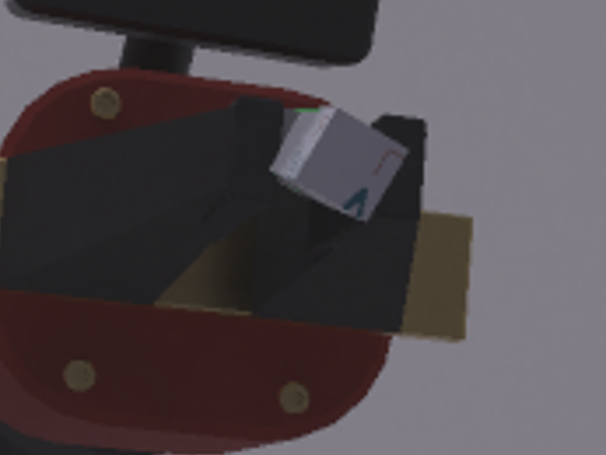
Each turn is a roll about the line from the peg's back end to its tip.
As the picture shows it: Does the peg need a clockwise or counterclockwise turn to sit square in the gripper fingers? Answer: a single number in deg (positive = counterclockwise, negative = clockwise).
23.2

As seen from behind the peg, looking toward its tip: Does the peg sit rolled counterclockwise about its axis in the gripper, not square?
yes

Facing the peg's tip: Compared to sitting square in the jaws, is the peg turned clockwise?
yes
